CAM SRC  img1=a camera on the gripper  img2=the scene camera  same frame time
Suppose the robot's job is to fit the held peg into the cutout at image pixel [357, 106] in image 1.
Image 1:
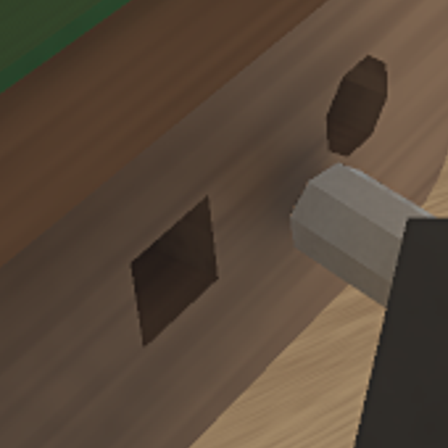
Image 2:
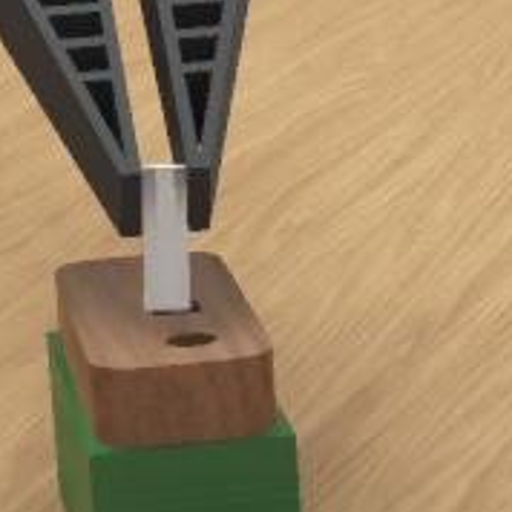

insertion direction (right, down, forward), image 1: [-0.85, -0.28, 0.45]
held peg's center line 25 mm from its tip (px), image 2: (162, 174)
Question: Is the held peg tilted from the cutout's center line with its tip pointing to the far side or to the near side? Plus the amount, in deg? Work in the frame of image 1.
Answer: far side, 10.2°
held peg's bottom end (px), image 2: (167, 310)
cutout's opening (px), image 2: (191, 340)
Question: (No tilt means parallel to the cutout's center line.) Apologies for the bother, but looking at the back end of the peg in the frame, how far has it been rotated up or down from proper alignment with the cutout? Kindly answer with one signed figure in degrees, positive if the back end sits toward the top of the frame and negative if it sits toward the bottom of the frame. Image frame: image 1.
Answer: -6.4°
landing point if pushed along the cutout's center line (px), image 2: (169, 328)
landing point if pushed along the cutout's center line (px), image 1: (293, 192)
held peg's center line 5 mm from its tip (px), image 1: (361, 230)
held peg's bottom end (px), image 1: (323, 206)
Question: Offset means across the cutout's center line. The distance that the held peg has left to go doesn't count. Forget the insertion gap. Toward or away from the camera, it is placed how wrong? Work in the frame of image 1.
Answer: Too much toward the camera
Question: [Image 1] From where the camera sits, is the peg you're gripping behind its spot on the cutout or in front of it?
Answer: In front
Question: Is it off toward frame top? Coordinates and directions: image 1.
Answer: No
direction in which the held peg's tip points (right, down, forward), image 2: [0.04, 0.99, 0.12]
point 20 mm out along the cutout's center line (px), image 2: (184, 232)
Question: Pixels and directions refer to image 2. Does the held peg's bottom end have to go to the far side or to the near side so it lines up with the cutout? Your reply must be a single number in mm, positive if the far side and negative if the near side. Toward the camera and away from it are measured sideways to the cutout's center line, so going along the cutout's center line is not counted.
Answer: -9.7
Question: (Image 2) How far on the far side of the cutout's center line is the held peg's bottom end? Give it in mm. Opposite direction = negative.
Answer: +9.7
